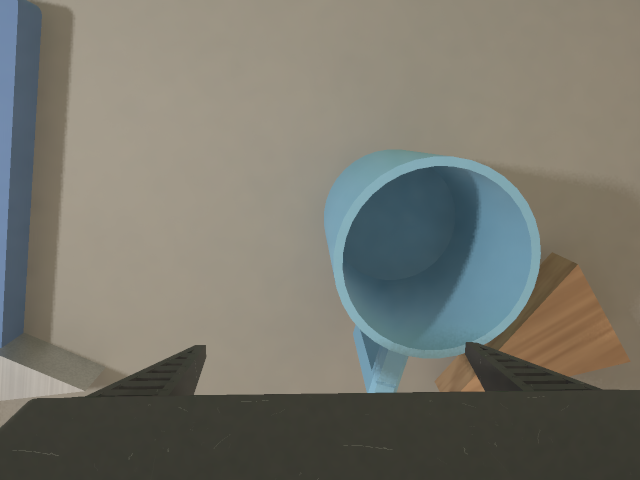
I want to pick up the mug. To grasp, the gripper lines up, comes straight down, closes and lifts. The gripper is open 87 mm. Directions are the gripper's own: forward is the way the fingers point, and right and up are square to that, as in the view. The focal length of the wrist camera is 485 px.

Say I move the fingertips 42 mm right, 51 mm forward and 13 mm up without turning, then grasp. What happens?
It's held firmly, and lifts cleanly.

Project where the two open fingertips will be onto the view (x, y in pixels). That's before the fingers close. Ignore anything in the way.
[326, 270] and [524, 269]

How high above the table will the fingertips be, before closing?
77 mm
